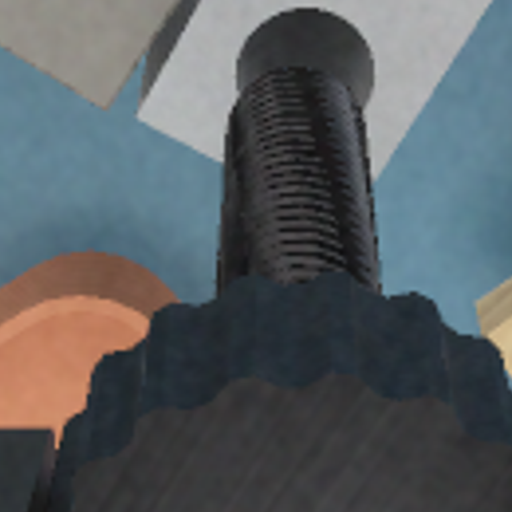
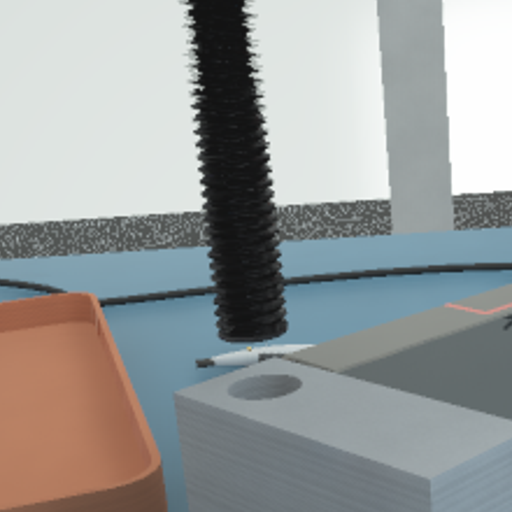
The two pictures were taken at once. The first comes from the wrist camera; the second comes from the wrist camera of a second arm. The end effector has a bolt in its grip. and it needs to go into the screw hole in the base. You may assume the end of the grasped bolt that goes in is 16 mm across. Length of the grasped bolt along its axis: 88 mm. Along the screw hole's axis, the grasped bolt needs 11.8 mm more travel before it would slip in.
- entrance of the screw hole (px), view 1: [305, 76]
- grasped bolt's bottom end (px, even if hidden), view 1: [296, 129]
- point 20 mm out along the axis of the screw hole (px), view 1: [308, 141]
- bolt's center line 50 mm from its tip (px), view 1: [299, 343]
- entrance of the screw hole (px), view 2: [264, 386]
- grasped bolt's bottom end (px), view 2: [253, 333]
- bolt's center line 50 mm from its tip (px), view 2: [227, 98]
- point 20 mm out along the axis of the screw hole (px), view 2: [255, 298]
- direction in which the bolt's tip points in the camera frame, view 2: [0.08, 0.95, 0.29]
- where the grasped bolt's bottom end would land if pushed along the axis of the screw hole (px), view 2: [258, 384]
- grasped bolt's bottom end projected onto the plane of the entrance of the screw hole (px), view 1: [294, 91]

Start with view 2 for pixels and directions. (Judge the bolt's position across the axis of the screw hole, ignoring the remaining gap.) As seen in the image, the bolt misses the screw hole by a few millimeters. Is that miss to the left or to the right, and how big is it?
To the left, 1.2 mm

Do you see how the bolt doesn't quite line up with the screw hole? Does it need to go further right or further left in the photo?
It needs to go further right.

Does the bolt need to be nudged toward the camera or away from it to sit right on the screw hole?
Toward it

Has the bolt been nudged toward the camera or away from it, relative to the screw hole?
Away from it

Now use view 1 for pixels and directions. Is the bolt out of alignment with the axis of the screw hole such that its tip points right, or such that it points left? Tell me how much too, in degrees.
0°
